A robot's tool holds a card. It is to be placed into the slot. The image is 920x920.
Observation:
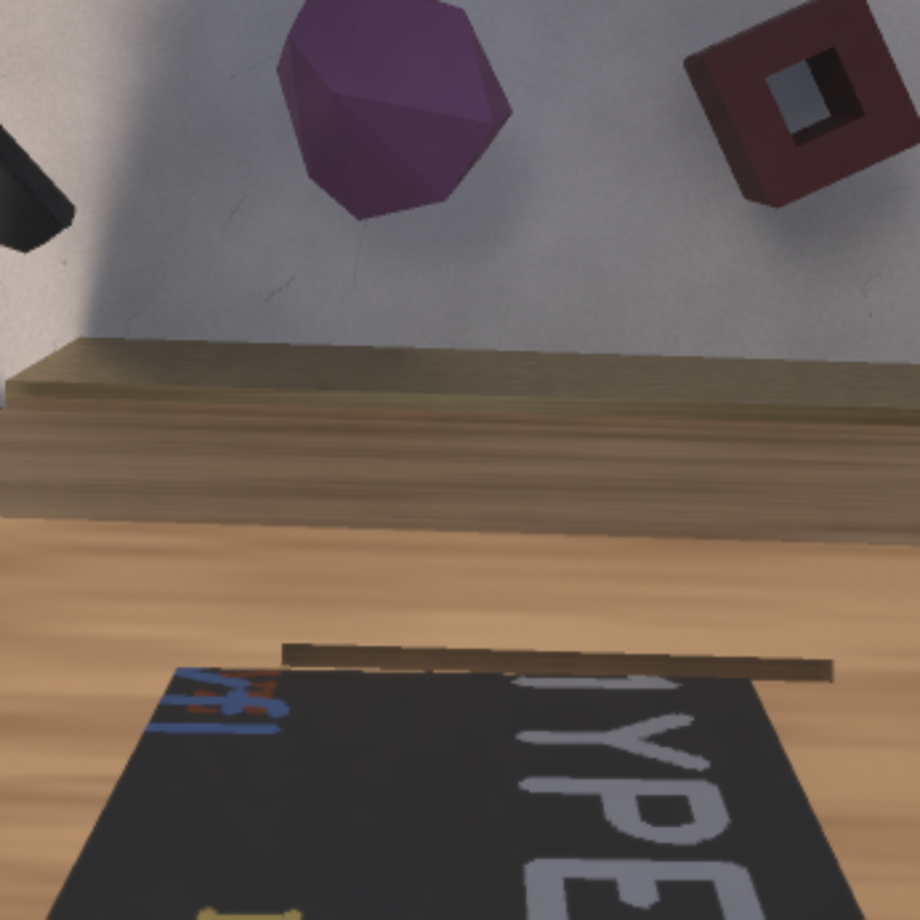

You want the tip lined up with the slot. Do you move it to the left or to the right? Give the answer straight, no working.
right
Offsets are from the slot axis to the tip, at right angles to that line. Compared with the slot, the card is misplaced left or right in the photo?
Left
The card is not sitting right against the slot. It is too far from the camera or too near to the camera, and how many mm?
Too near to the camera, by 3.0 mm.
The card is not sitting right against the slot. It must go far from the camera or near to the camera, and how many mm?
Far from the camera, by 3.0 mm.
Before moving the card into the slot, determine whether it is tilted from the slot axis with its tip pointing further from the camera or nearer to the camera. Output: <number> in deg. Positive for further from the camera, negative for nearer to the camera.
-1
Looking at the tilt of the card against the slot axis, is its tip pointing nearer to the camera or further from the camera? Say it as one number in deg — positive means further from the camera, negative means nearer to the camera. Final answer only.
-1
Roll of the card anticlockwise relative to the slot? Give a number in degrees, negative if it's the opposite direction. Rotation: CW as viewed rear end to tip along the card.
1
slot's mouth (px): (558, 663)
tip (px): (463, 676)
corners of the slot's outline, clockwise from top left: (282, 643), (833, 659), (832, 682), (281, 666)
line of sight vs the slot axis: 20°
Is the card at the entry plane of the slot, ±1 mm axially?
no
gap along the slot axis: 8.9 mm
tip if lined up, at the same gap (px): (564, 696)
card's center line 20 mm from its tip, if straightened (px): (465, 766)
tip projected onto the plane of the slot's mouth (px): (462, 644)
